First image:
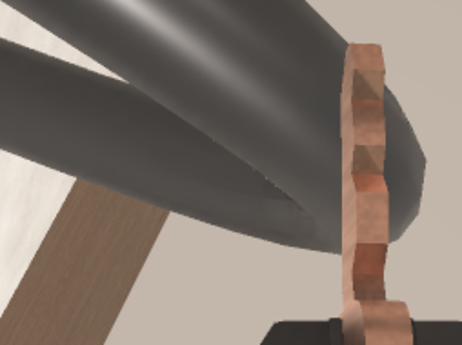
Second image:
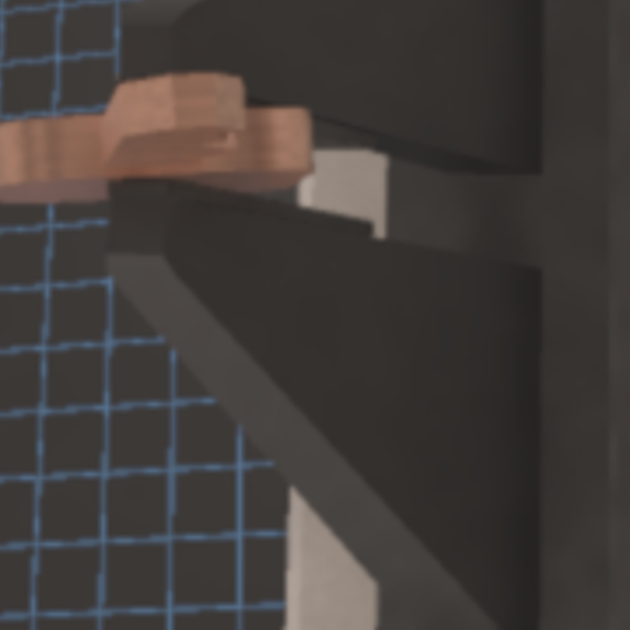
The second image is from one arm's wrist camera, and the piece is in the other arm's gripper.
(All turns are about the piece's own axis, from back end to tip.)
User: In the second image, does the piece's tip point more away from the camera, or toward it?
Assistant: toward
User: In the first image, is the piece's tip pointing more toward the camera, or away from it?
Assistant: away
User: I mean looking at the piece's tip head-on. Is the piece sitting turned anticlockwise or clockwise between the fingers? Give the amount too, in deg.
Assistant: 6 degrees anticlockwise
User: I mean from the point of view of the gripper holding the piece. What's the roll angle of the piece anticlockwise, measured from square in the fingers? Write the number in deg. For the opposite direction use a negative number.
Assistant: -6
